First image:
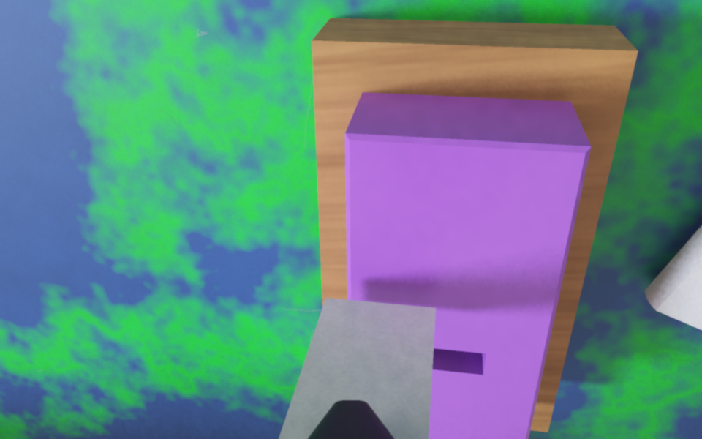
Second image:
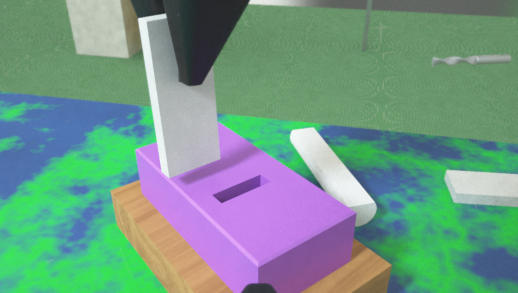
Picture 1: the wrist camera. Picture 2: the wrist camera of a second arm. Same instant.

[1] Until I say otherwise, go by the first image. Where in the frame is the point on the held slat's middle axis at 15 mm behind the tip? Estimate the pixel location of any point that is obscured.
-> (371, 361)
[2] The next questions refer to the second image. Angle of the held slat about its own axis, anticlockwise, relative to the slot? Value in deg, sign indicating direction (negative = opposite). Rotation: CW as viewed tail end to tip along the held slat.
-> 0
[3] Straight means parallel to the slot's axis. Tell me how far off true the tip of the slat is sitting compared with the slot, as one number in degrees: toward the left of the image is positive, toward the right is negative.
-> -2°
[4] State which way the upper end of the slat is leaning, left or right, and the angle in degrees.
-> Left, 2 degrees
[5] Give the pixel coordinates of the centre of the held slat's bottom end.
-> (191, 165)
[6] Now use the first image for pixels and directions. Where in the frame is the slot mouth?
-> (433, 359)
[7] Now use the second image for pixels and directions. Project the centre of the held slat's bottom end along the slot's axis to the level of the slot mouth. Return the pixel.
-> (192, 179)
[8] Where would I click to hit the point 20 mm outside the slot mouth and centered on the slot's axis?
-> (240, 144)
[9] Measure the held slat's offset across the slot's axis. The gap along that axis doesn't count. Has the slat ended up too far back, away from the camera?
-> Yes
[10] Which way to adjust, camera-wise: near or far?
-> Near.
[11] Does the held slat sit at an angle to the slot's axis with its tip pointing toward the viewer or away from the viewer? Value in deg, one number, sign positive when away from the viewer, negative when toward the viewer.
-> -3
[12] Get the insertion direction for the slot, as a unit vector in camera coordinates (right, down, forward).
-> [0.00, 0.87, 0.50]
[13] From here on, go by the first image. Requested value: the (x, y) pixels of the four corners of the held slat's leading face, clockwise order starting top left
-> (326, 297), (435, 307), (433, 331), (326, 321)
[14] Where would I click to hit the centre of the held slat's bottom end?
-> (379, 314)
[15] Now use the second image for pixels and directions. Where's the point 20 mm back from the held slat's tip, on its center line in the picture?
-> (186, 120)
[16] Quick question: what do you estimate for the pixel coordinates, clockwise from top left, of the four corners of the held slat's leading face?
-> (161, 172), (212, 153), (220, 159), (169, 178)
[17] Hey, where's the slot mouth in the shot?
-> (242, 188)
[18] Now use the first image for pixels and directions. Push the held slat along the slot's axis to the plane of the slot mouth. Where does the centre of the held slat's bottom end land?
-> (383, 295)
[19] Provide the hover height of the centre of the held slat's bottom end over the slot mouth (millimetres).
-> 6.5
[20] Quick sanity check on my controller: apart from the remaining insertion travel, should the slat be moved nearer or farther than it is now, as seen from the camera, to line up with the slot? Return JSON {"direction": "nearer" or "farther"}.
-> {"direction": "farther"}
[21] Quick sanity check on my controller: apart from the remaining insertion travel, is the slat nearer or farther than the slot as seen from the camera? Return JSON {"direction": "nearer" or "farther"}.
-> {"direction": "nearer"}
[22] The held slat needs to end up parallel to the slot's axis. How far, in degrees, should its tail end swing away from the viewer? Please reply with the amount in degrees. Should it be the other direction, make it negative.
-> 3
